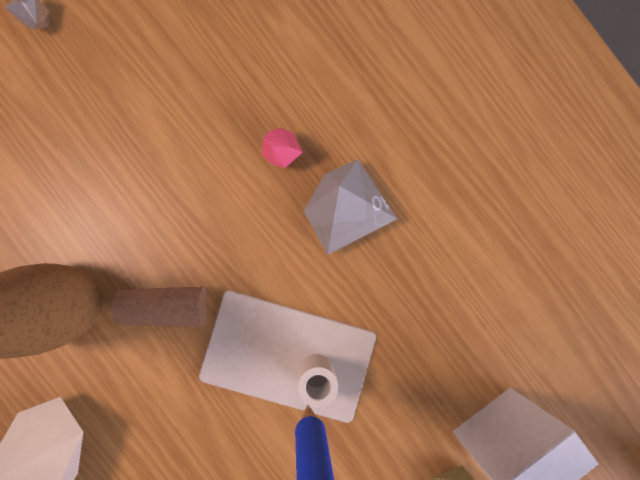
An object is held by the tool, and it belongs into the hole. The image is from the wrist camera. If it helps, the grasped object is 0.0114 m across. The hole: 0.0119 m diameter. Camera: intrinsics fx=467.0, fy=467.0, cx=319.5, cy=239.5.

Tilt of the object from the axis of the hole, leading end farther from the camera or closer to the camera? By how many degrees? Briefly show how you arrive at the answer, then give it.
Leading end at (307, 405)
50 mm back along its center line: (314, 469)
If it were straight, that would be at (310, 459)
The difference has a component of 10.4 px farther from the camera
At about 3.17 px/mm, that's 10.4 / 3.17 = 3.3 mm
Its back end leans asin(3.3 / 50) = 4° that way, so its leading end points closer to the camera
Answer: 4° closer
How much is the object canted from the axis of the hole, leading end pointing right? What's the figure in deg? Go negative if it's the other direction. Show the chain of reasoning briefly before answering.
Leading end at (307, 405)
50 mm back along its center line: (314, 469)
If it were straight, that would be at (310, 459)
The difference has a component of 3.1 px right
At about 3.16 px/mm, that's 3.1 / 3.16 = 1.0 mm
Its back end leans asin(1.0 / 50) = 1° that way, so its leading end points left
Answer: -1
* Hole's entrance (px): (318, 387)
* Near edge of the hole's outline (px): (317, 375)
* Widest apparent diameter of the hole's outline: 25 px
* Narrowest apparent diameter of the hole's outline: 24 px
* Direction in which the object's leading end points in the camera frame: [-0.07, -0.05, 1.00]
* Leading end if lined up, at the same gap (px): (320, 405)
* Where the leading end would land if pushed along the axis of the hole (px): (306, 387)
